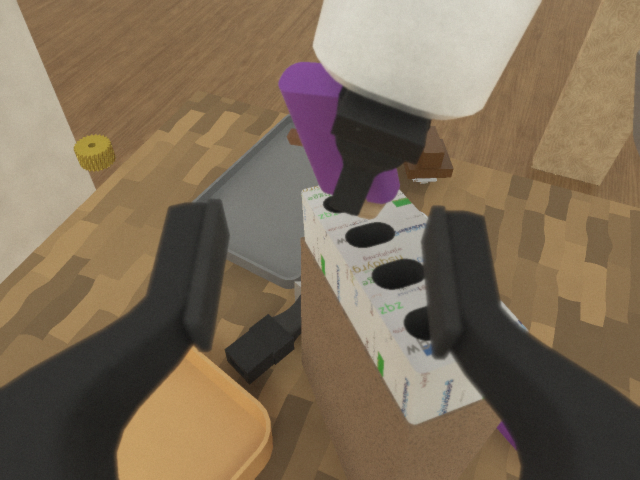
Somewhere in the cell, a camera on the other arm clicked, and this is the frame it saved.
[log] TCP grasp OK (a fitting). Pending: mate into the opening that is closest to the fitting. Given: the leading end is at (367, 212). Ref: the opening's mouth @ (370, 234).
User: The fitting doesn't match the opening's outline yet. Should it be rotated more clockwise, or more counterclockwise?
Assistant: It should be rotated more counterclockwise.
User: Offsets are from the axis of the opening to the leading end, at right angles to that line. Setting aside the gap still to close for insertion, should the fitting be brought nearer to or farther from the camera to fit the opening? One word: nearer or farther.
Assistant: nearer
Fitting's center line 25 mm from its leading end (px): (354, 171)
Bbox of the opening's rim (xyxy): [345, 222, 395, 248]
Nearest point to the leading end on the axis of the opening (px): (370, 216)
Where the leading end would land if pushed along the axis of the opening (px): (366, 230)
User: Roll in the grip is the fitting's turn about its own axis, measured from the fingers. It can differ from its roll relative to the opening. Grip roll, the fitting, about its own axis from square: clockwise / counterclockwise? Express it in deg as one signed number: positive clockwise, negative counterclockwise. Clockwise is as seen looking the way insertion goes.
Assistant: 14
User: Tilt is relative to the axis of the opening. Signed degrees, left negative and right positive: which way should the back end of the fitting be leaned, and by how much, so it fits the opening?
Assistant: +11°
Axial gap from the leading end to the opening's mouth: 9.3 mm
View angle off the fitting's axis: 37°
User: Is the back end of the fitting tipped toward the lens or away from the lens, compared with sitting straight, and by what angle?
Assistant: Toward the lens, 18°
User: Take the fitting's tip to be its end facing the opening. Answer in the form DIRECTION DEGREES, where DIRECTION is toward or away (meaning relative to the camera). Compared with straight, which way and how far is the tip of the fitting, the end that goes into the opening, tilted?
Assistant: away 18
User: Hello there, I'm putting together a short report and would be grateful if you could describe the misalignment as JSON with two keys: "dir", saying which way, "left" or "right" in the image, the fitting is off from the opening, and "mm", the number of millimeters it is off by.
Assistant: {"dir": "left", "mm": 1.5}
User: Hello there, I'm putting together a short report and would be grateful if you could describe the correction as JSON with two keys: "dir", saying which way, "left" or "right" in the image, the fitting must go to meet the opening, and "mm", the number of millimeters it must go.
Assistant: {"dir": "right", "mm": 1.5}
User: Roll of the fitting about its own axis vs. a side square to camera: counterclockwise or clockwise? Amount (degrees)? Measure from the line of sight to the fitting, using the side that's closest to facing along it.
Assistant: 34° clockwise
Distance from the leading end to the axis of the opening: 3.0 mm
